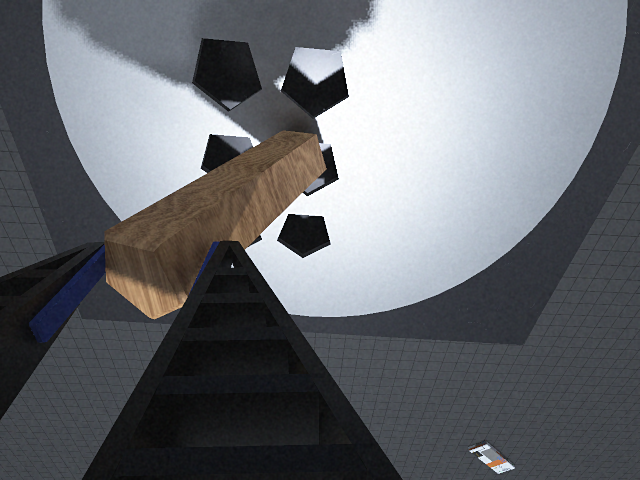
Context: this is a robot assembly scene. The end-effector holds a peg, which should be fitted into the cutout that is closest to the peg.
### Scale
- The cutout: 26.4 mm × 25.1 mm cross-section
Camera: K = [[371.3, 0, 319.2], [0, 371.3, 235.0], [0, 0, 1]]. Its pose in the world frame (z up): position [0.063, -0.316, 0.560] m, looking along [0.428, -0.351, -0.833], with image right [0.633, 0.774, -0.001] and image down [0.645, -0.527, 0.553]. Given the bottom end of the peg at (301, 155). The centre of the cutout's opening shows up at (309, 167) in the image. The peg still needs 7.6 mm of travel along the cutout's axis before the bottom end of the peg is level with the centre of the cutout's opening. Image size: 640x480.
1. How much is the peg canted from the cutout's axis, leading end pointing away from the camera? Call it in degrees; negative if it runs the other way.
+1.4
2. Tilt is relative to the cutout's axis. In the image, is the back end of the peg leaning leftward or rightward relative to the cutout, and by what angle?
Leftward, 20.3°
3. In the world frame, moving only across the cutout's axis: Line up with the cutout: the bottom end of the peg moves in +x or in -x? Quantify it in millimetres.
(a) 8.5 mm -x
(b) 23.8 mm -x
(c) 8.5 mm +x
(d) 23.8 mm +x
c
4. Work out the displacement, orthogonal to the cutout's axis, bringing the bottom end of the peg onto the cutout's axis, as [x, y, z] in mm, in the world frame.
[8.5, -3.0, 0.0]
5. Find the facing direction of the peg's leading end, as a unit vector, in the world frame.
[0.26, 0.23, -0.94]
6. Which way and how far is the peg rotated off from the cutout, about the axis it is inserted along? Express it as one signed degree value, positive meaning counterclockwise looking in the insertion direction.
+4.8°
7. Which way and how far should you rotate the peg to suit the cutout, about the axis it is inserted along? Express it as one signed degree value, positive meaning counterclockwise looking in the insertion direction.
-4.8°
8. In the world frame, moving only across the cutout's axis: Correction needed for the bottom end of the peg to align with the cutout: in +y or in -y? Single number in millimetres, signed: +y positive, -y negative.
-3.0
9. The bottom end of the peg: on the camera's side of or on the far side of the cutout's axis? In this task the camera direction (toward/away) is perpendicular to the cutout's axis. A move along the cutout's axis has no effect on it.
camera's side
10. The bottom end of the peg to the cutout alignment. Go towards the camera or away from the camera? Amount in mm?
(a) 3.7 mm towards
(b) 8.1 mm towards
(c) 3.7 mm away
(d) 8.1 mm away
d
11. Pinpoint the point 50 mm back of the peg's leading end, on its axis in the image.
(234, 207)
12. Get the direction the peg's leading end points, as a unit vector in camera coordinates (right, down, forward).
[0.34, -0.47, 0.81]
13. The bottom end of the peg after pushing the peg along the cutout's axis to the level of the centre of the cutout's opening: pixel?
(301, 148)
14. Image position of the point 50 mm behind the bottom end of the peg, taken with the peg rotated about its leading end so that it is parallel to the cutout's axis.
(293, 221)
